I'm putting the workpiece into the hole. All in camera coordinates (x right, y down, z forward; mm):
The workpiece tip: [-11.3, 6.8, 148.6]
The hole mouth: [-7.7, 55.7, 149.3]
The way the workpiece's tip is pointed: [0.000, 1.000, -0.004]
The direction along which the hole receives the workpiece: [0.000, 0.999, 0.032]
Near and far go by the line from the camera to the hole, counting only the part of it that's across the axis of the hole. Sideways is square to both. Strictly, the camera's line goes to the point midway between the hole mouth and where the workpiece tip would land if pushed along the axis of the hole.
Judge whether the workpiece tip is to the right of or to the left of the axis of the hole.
left

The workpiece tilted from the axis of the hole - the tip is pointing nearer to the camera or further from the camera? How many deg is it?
2 degrees nearer

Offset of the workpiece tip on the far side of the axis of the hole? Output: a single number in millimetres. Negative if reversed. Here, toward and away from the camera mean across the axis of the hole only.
+1.1
